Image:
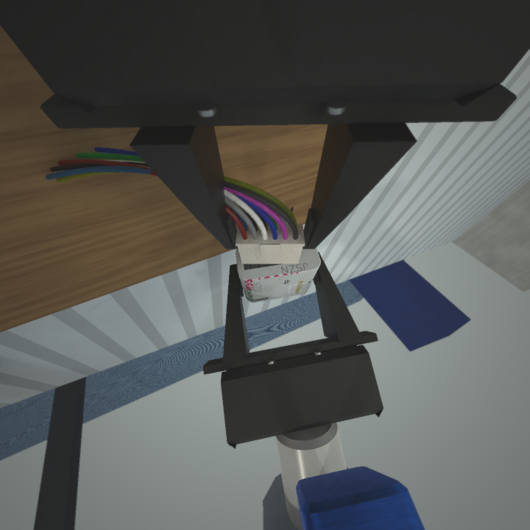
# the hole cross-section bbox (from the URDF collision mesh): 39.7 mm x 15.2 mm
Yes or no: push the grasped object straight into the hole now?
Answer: No. Turn the grasped object 11° counterclockwise, as seen from its tail end. Then push it straight in.
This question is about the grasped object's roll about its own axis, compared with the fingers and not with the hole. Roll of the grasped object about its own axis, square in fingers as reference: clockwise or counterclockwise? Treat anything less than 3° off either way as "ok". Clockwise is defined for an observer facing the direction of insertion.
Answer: ok
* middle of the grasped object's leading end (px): (270, 255)
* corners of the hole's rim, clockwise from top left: (241, 252), (294, 243), (299, 261), (244, 270)
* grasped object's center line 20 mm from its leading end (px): (270, 238)
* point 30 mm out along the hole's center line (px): (270, 230)
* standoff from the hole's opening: 0.15 cm
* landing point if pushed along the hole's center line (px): (270, 256)
